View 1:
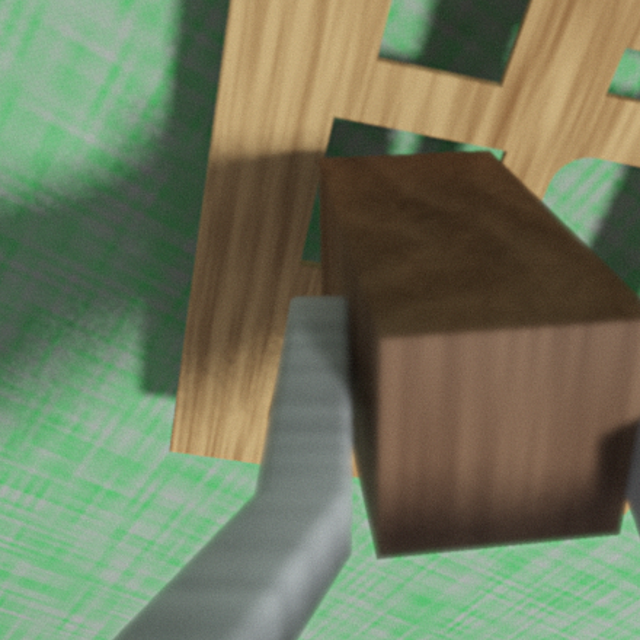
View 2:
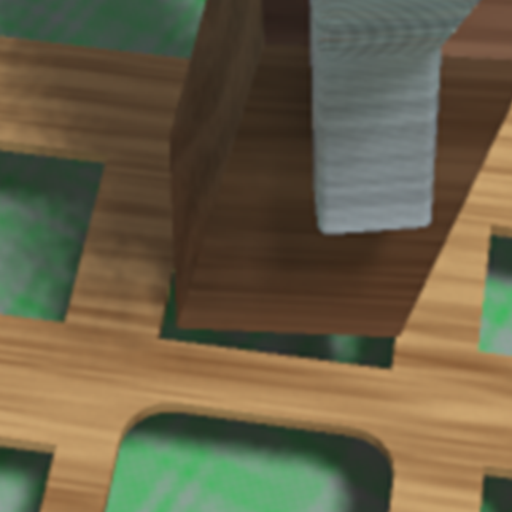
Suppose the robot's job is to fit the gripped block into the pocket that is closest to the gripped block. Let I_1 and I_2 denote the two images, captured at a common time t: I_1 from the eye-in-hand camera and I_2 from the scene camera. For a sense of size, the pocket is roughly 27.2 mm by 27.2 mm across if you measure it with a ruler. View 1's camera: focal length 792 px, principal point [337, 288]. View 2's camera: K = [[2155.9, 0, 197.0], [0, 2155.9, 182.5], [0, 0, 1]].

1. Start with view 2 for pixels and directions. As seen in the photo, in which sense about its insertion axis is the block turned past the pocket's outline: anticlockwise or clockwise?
anticlockwise
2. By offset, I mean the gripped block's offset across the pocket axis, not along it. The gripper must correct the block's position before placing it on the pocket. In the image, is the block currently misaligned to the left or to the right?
To the left
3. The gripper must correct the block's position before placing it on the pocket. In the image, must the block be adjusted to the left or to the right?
To the right
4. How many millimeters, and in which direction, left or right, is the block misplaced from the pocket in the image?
1.1 mm, left
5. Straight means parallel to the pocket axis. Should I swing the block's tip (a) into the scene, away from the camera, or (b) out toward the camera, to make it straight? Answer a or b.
b
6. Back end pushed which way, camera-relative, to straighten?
Away from the camera.
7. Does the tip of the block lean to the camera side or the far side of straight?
It leans to the far side, by 5°.
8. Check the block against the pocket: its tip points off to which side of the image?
Left
